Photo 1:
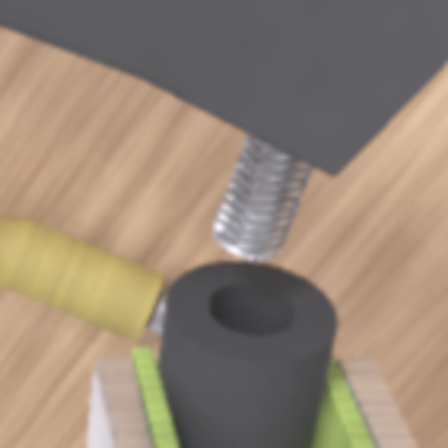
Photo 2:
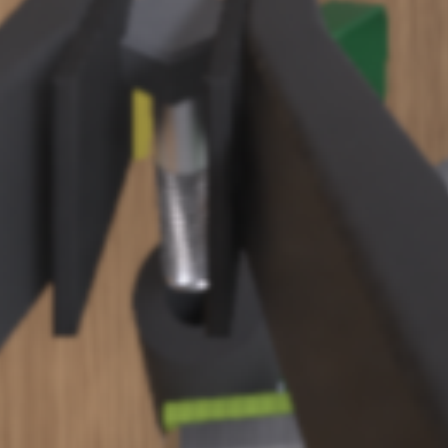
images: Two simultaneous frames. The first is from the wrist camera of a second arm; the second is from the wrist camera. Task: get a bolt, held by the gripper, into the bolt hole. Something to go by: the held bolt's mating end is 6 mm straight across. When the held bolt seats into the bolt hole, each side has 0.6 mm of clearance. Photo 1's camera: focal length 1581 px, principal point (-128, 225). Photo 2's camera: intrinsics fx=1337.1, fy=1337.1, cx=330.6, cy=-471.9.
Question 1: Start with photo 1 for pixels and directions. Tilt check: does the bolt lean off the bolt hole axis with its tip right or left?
left
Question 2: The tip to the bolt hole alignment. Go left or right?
right
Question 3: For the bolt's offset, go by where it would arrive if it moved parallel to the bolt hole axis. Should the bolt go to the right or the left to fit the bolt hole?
It should go to the right.
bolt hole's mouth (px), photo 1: (251, 309)
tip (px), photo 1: (246, 239)
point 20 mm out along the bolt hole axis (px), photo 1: (286, 103)
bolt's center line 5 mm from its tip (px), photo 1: (265, 190)
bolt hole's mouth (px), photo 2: (200, 290)
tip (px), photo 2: (192, 264)
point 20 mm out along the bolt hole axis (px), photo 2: (181, 173)
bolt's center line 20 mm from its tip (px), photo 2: (181, 109)
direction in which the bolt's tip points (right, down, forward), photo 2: [0.01, 0.93, 0.37]
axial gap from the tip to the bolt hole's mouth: 0.007 m
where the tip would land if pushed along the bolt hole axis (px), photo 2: (198, 304)
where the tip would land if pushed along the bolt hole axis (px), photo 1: (234, 308)
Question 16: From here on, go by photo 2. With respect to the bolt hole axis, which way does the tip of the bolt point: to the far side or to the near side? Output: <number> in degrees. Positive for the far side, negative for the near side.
-9
